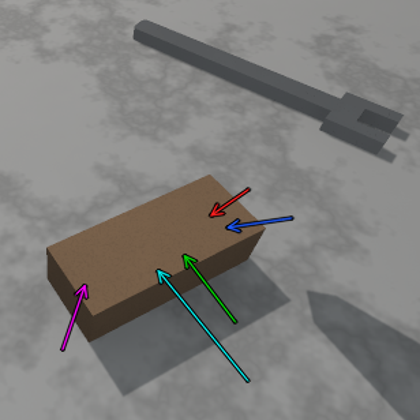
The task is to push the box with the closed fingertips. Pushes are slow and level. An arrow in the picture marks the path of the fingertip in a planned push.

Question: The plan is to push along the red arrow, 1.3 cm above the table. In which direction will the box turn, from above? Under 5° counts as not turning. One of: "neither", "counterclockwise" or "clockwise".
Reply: neither
